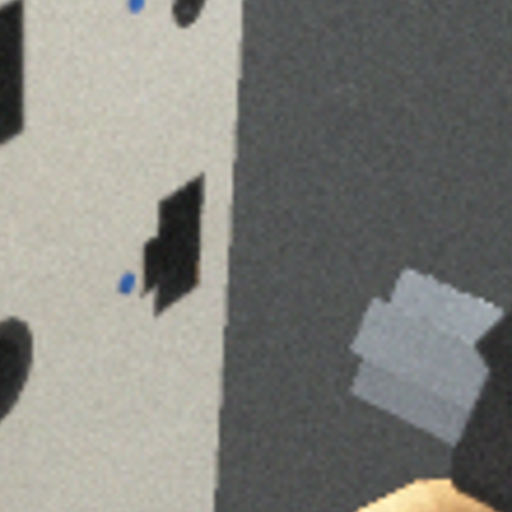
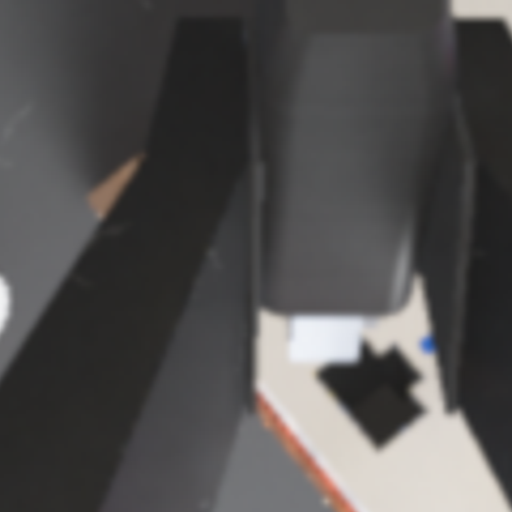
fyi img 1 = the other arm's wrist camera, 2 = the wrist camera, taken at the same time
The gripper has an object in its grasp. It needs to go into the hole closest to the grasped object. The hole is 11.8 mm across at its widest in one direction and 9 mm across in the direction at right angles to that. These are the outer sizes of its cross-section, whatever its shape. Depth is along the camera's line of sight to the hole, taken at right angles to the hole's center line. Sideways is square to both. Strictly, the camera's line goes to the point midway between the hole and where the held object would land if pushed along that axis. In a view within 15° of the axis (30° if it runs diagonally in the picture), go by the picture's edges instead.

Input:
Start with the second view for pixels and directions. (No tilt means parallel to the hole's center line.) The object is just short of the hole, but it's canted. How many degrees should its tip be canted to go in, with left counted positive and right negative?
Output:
-16°

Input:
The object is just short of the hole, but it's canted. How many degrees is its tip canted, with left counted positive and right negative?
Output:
+16°

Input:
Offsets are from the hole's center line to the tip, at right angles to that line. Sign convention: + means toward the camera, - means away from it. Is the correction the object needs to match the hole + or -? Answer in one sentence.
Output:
The correction is +.

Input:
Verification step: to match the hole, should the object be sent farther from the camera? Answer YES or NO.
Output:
NO

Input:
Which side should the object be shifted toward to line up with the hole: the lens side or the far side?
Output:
the lens side

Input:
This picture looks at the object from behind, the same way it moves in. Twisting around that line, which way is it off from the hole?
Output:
Clockwise.

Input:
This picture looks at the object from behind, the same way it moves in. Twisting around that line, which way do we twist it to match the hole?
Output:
Counterclockwise.

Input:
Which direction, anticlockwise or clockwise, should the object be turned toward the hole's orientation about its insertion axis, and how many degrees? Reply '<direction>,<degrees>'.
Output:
anticlockwise,35
